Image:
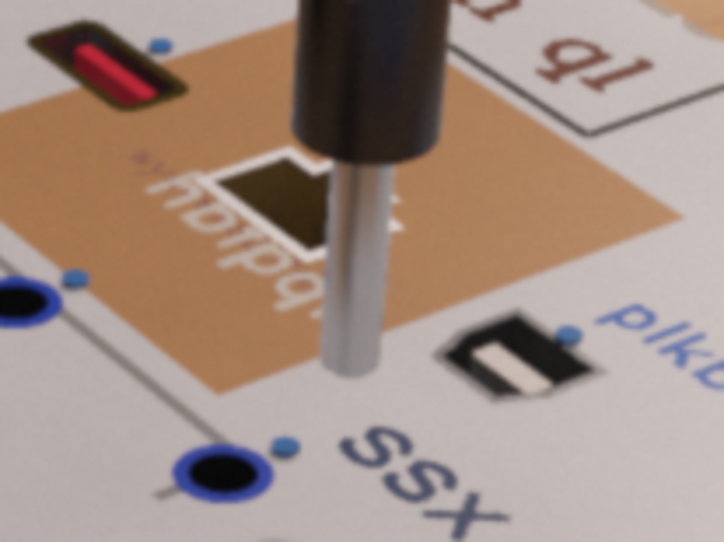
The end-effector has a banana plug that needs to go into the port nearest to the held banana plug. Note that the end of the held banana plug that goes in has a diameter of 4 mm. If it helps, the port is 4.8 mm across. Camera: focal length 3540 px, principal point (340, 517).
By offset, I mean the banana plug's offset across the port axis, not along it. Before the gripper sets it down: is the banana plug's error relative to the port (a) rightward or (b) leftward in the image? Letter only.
a
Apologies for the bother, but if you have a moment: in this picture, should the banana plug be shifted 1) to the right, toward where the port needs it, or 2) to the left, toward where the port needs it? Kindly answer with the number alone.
2
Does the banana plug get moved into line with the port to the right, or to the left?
left
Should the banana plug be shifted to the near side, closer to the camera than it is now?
Yes
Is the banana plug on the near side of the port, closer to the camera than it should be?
No
